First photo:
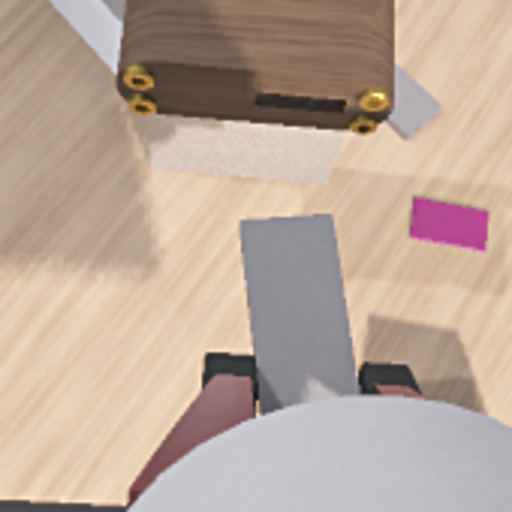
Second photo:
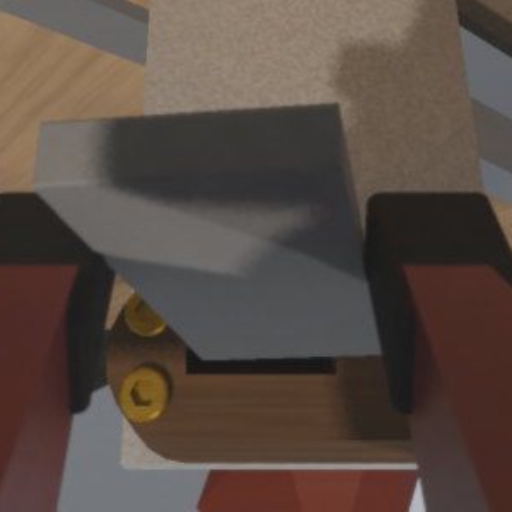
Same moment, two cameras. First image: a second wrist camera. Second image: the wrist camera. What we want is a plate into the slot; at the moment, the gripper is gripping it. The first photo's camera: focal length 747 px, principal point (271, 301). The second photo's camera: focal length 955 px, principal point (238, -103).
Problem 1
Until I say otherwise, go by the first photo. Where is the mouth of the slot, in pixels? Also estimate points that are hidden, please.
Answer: (300, 103)

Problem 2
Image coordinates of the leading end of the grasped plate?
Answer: (285, 220)

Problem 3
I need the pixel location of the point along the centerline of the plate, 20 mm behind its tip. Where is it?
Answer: (297, 314)

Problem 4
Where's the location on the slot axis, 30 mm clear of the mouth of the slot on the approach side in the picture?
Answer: (295, 228)

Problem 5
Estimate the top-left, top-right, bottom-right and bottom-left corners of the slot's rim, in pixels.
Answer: (256, 91), (347, 100), (342, 113), (254, 105)

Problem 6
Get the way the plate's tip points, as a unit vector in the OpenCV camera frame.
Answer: [-0.12, -0.95, 0.29]

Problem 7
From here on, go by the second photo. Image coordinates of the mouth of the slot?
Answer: (260, 352)

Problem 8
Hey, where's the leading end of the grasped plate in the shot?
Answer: (291, 336)

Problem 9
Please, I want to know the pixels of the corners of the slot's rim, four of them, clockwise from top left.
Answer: (187, 330), (334, 331), (336, 374), (185, 374)

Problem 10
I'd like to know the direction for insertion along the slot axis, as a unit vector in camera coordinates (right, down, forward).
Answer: [0.00, 0.59, 0.81]

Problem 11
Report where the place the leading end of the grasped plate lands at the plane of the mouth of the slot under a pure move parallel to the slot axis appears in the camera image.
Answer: (281, 385)

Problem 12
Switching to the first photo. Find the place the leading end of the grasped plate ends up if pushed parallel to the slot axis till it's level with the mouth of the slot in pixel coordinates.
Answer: (290, 91)

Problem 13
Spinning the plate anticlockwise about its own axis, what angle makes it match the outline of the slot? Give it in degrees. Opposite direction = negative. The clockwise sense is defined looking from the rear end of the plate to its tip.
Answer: 0

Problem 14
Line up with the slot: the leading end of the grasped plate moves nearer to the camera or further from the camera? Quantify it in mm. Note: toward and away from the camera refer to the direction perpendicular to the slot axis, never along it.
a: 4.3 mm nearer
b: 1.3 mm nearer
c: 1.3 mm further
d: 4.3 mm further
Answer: d

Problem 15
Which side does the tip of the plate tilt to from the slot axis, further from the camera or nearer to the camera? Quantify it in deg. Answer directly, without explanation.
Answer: 1° nearer

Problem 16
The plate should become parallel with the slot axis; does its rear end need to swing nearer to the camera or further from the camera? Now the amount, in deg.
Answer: 1° nearer

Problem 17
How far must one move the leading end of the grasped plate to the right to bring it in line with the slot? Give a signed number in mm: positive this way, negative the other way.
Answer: 2.2

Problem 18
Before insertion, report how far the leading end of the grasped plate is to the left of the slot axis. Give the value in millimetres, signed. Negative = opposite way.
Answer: 2.2

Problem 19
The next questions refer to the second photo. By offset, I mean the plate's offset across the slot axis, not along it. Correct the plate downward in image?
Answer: No

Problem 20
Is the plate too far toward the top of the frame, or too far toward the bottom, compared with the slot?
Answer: Too far toward the bottom
